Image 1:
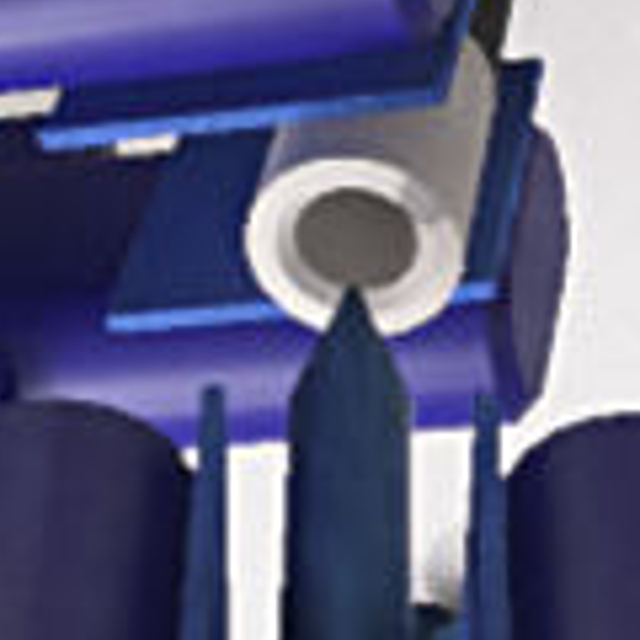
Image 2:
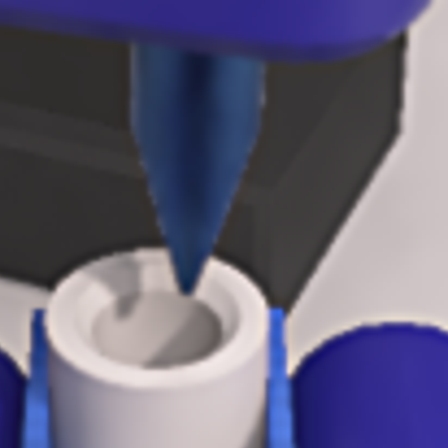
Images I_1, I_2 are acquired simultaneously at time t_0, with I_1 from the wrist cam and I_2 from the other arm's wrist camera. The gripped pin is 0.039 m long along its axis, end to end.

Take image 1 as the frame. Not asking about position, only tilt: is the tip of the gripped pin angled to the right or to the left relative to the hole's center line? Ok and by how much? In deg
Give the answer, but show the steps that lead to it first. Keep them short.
Tip at (352, 292)
20 mm back along its center line: (346, 581)
If it were straight, that would be at (282, 574)
The difference has a component of 63.5 px to the right
At about 23.67 px/mm, that's 63.5 / 23.67 = 2.7 mm
Its tail end leans asin(2.7 / 20) = 8° that way, so its tip points to the left
=> 8° left
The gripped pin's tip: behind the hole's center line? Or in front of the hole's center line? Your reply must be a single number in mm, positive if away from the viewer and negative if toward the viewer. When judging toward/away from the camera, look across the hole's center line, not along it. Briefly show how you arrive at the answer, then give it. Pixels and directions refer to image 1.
Image 1: tip at (352, 292), hole at (354, 249)
Image 2: tip at (186, 290), hole at (157, 316)
Let g be the gap along the axis, d the offset away from image 1's camera, and s the offset to the right in image 1
s ≈ 0.4 mm
In image 1 it looks 2.0 mm out along the axis: 0.6 g + 0.8 d = 2.0
In image 2 it looks 1.2 mm out along the axis: 0.79 g - 0.26 d + 0.56 s = 1.2
Solving: g = 1.7 mm, d = 1.3 mm
=> 1.3
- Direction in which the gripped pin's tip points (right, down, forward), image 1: [0.00, -0.66, 0.75]
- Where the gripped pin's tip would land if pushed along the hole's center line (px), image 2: (186, 318)
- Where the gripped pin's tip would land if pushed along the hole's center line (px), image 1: (357, 272)
